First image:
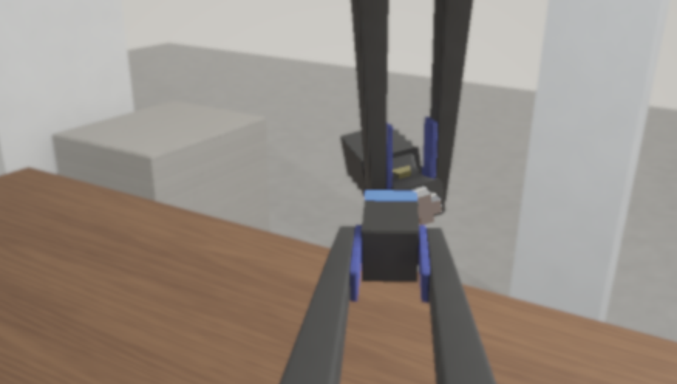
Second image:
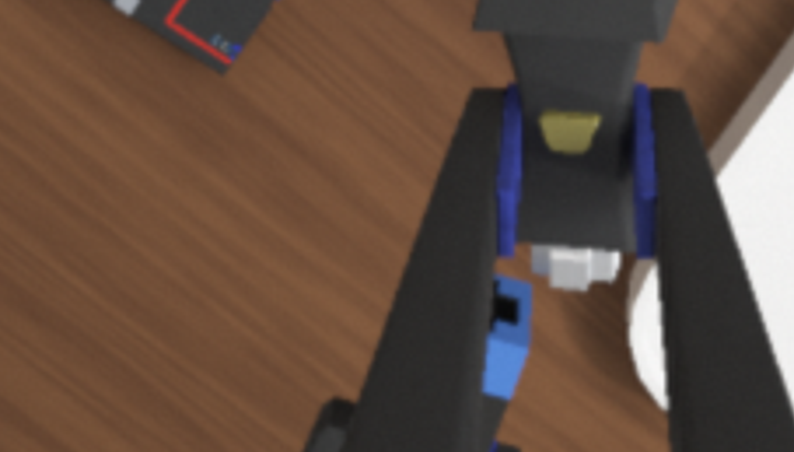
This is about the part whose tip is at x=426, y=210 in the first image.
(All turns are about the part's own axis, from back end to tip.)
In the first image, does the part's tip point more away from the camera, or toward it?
toward
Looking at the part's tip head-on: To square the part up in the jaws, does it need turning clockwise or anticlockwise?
clockwise
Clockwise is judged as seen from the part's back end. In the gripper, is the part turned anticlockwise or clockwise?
clockwise
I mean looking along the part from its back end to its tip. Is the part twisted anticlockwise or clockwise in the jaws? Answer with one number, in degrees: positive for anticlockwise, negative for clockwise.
-10
